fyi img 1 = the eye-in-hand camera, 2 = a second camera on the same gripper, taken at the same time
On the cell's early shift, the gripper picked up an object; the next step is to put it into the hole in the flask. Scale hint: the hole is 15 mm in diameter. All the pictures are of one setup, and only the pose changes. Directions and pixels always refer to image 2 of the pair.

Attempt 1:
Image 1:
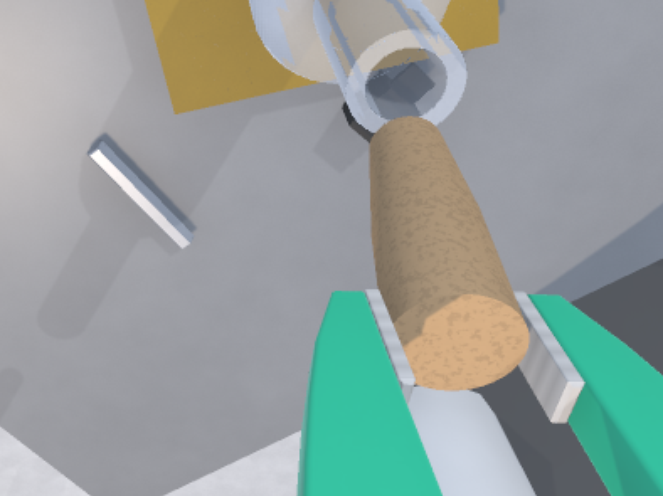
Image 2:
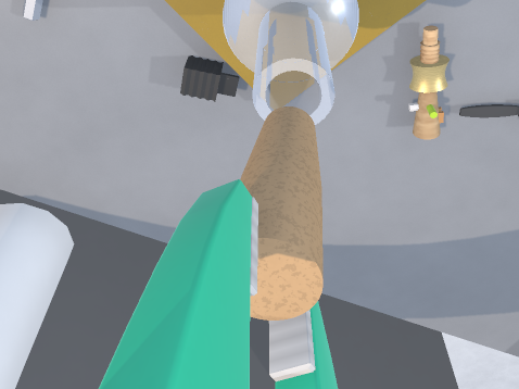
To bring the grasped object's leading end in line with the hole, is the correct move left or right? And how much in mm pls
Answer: 1 mm right

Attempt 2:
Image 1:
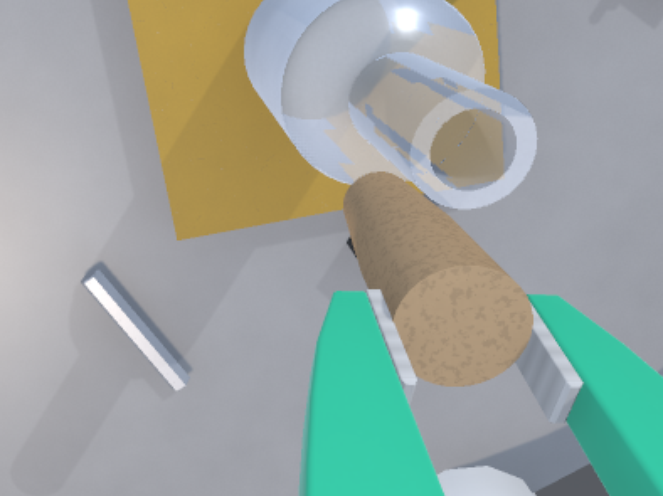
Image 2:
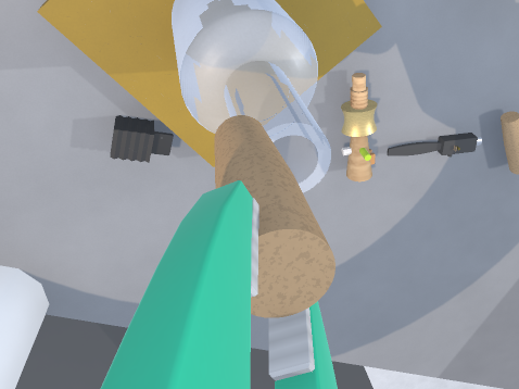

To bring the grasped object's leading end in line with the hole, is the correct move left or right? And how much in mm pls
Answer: 9 mm right

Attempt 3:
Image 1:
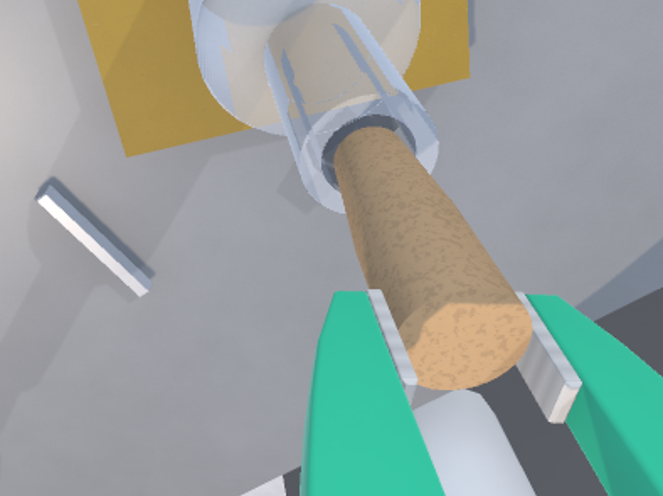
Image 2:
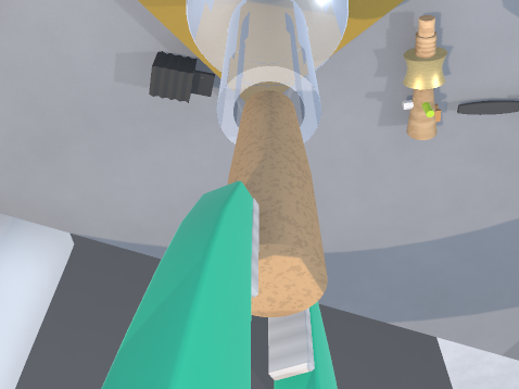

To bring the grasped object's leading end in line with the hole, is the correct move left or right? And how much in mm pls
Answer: 0 mm

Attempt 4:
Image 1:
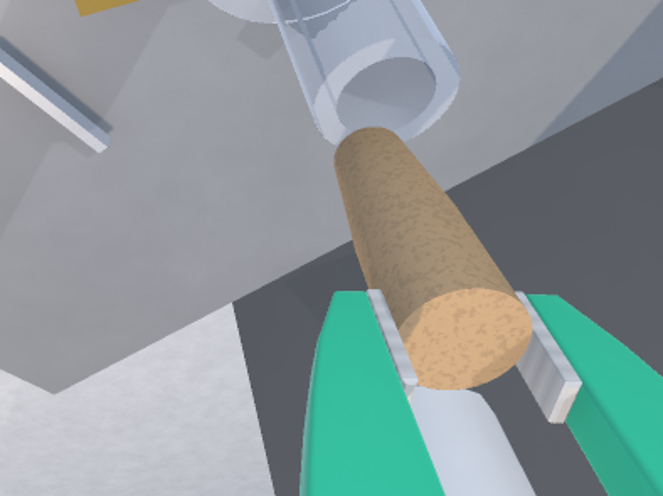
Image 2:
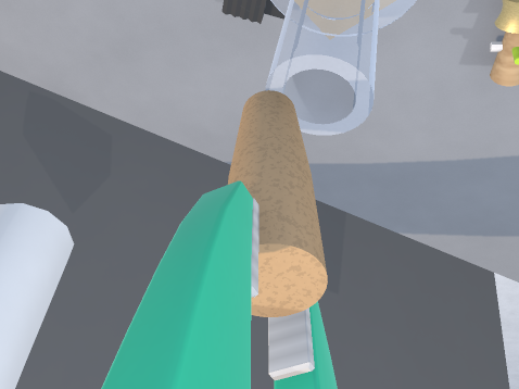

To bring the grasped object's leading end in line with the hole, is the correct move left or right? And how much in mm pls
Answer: 9 mm right

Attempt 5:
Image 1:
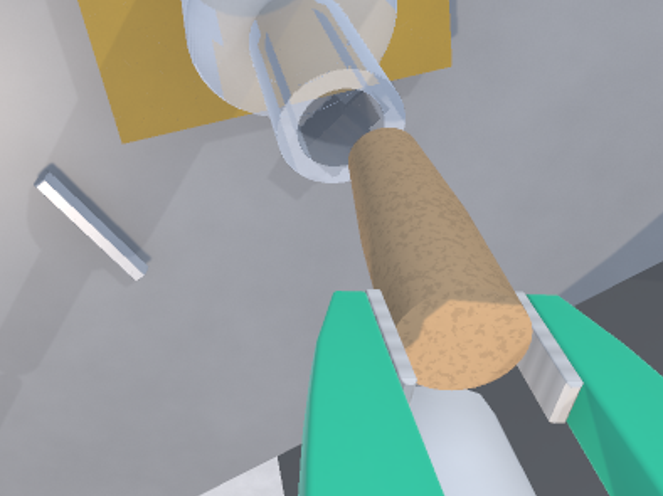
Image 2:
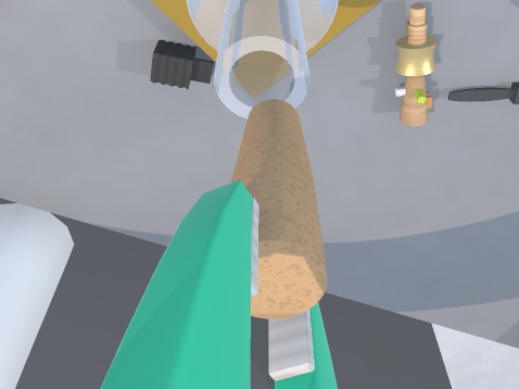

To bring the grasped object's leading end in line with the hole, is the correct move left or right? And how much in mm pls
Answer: 2 mm left

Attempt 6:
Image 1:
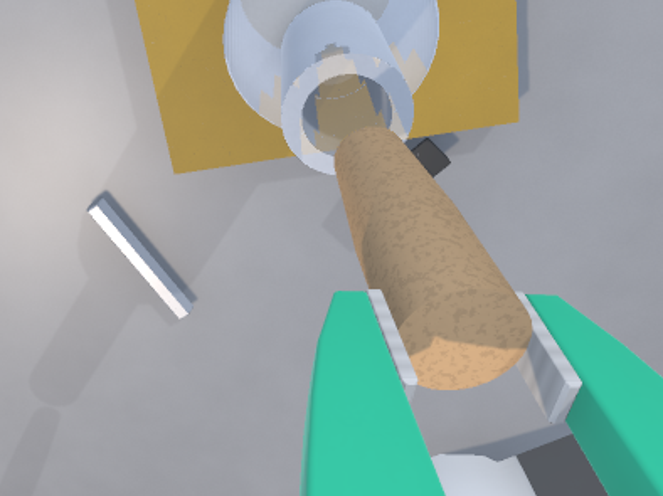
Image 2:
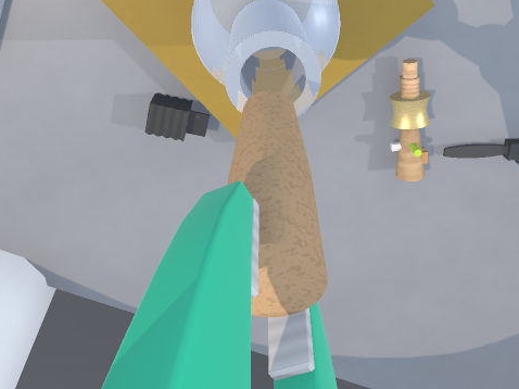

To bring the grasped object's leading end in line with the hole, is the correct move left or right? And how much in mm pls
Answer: 2 mm right
